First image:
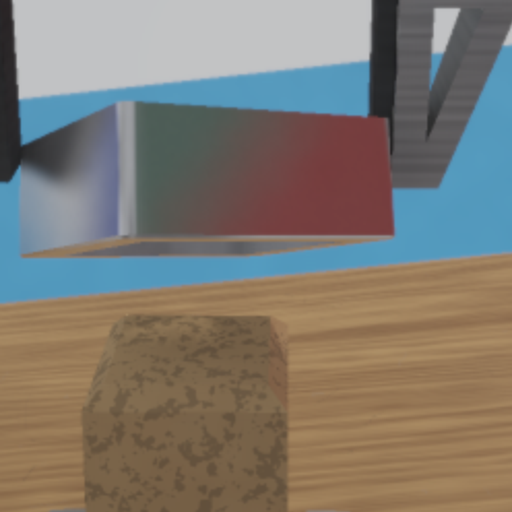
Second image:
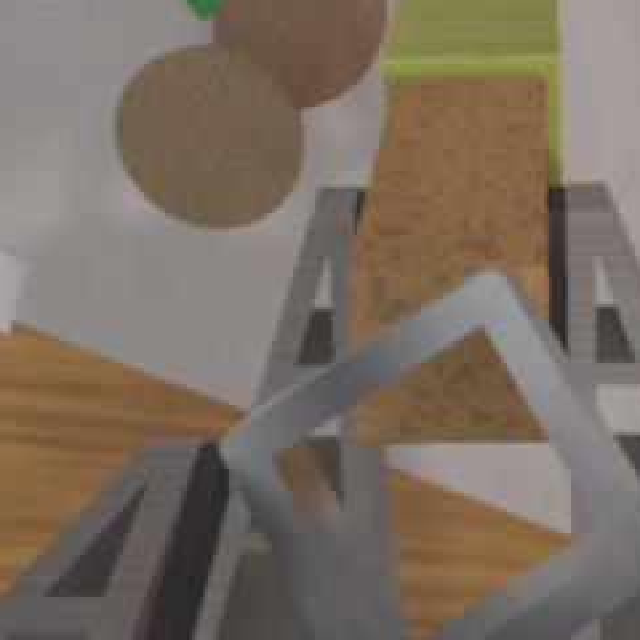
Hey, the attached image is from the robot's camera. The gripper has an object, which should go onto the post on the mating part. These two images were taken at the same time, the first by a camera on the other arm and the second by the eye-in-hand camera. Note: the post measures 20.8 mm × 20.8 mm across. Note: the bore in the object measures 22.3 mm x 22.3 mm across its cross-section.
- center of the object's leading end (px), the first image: (200, 248)
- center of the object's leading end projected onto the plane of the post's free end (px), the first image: (201, 360)
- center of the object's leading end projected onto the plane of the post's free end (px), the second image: (462, 393)
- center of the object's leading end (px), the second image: (455, 471)
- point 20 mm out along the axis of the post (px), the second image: (435, 496)

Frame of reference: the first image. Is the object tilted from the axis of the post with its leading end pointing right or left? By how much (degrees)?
0°

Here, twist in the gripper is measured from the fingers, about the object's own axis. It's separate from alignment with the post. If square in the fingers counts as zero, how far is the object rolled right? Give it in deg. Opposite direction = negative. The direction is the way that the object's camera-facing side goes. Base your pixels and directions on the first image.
+31

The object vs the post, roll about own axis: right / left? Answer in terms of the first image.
right
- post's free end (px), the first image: (192, 347)

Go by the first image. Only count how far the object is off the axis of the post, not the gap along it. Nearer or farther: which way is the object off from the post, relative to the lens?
Nearer

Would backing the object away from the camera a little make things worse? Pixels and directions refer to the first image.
No
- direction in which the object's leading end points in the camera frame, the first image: [0.04, 0.98, -0.21]
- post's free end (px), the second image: (449, 368)
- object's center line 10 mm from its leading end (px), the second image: (443, 498)
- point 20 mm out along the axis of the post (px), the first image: (189, 171)

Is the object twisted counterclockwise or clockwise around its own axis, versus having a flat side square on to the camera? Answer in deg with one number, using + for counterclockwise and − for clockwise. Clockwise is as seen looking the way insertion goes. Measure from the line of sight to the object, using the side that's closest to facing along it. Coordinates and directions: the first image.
+26

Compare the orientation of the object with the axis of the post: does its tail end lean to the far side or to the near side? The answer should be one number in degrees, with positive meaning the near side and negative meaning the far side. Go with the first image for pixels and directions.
-24

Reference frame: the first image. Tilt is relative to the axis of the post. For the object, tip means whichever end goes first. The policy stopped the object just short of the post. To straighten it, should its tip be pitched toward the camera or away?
Its tip should be pitched away from the camera.

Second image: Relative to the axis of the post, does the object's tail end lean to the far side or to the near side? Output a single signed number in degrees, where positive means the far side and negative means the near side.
-24

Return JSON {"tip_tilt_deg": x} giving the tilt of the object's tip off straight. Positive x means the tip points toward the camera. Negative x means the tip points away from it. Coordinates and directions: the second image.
{"tip_tilt_deg": -24}
